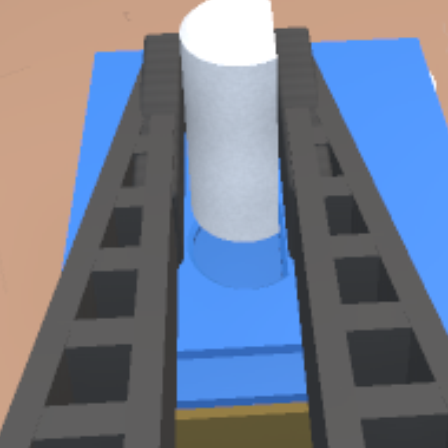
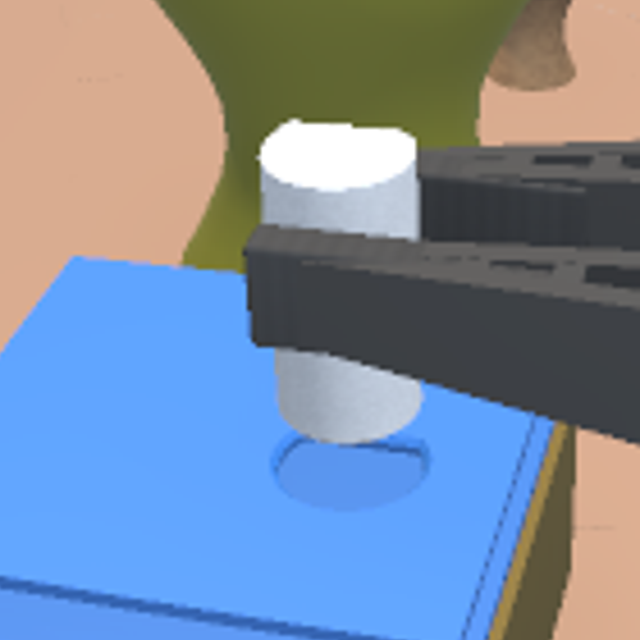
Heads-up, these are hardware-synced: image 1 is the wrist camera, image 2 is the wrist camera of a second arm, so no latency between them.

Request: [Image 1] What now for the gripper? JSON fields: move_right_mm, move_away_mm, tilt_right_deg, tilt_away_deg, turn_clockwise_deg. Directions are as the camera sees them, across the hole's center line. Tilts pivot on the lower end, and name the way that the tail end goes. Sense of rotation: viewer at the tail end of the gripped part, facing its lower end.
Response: {"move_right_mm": 0.2, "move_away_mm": 0.4, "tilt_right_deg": 0, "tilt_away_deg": 0, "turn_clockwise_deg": 0}
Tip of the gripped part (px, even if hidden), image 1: (245, 205)
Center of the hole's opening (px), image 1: (247, 239)
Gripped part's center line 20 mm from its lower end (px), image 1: (242, 113)
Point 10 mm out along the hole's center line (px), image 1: (246, 197)
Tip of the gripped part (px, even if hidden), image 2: (350, 407)
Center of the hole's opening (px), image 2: (350, 460)
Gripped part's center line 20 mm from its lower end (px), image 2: (343, 271)
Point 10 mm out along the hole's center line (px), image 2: (347, 397)
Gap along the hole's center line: 8.6 mm
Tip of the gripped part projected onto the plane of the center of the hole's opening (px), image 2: (352, 461)
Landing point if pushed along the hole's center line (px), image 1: (246, 241)
